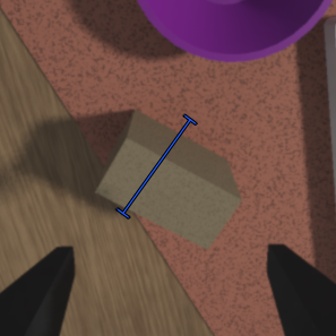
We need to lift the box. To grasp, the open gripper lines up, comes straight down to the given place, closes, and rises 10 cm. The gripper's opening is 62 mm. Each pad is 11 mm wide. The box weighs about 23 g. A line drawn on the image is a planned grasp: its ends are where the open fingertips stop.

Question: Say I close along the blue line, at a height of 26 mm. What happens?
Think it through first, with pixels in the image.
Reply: Open fingertips: (123, 213) and (190, 119)
Way in: clear.
The fingers overlap it by 25 mm from their tips.
Width at the pads: 31 mm
Once gripped, the pads press on it head-on.
Weight: about 23 g
Center of mass: (168, 174), 8 mm horizontally from the middle of where it's gripped
The pads can hold that.
Answer: It's held firmly, and lifts cleanly.
